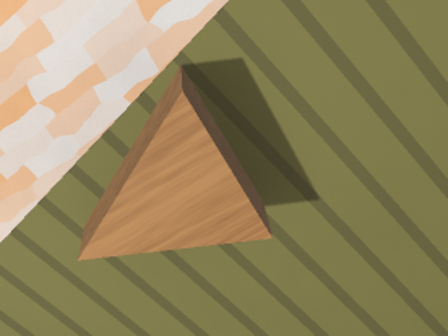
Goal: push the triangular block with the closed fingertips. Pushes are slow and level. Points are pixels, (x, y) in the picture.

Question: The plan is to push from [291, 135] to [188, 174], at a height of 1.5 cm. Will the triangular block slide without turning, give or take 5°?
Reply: Yes
